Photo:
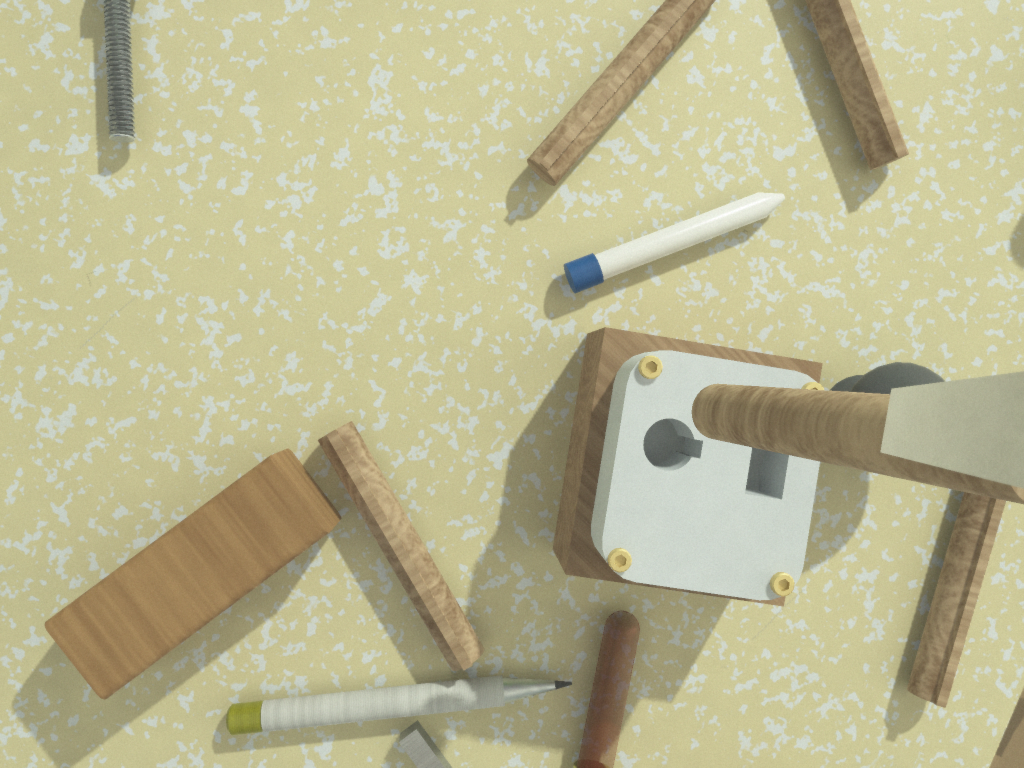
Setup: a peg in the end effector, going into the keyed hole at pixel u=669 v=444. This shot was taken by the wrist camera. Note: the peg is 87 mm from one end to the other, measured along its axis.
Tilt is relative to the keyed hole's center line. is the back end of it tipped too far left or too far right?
right

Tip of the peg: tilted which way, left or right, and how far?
9° to the left

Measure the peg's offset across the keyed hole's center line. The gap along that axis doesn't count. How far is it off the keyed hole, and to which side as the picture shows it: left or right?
1.3 mm to the right

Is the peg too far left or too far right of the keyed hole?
right

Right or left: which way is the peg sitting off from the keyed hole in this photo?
right

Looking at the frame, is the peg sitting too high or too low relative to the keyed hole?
Too high

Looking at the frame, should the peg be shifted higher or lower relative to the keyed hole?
Lower

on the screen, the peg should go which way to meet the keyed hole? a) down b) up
a
